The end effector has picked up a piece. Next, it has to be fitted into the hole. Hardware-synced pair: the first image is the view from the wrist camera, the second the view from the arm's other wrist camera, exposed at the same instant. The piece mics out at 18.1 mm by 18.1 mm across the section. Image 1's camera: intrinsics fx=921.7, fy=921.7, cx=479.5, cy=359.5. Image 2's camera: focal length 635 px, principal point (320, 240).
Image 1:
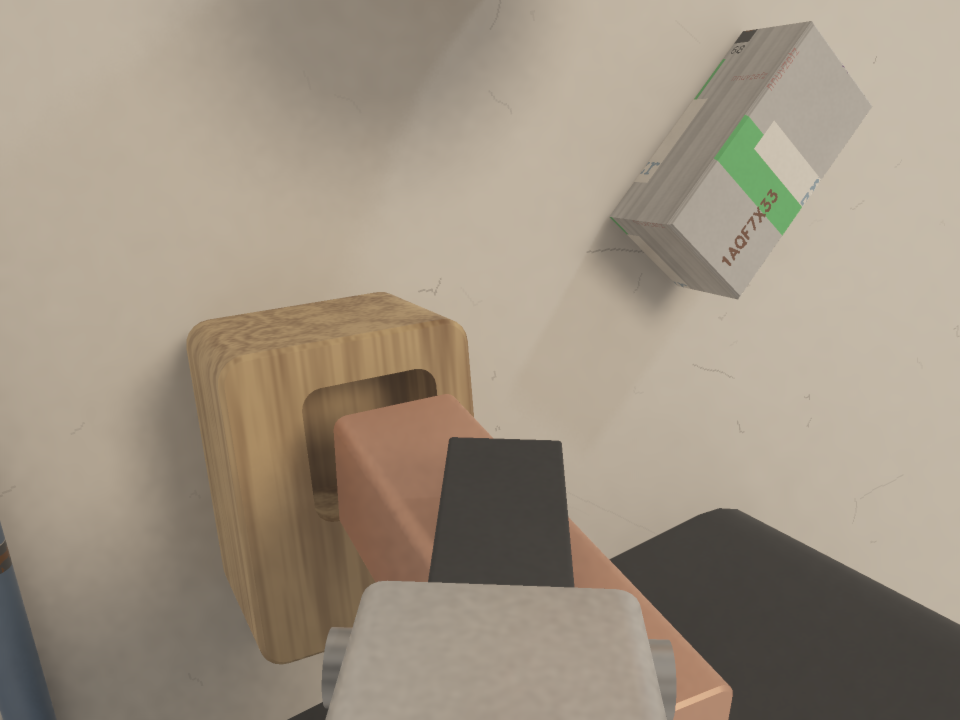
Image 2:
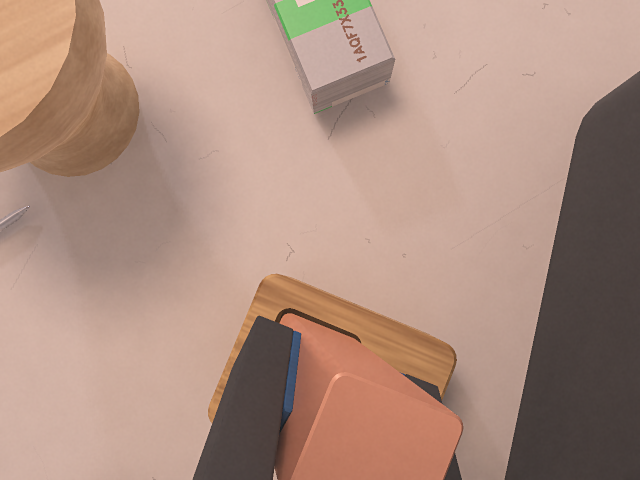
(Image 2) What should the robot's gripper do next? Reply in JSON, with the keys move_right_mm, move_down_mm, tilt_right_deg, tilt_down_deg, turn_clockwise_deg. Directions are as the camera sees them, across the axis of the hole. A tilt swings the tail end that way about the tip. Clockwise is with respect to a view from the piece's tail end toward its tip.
{"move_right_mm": -0.5, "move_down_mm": 0.5, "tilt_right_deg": -11, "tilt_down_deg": -5, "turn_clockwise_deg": 0}
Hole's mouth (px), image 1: (376, 445)
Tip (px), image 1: (397, 459)
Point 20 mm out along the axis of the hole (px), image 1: (428, 490)
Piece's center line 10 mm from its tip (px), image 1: (424, 496)
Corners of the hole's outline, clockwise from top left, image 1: (299, 392), (434, 365), (446, 492), (317, 526)
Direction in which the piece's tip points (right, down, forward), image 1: [-0.44, -0.40, 0.81]
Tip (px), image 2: (307, 365)
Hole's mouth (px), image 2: (306, 363)
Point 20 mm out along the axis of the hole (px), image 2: (301, 376)
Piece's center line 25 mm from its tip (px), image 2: (326, 393)
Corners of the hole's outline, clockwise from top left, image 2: (281, 303), (366, 338), (331, 425), (246, 388)
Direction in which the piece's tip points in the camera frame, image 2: [-0.16, -0.01, 0.99]
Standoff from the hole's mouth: 6.7 mm
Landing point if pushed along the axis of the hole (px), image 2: (308, 361)
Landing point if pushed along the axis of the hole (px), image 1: (381, 445)
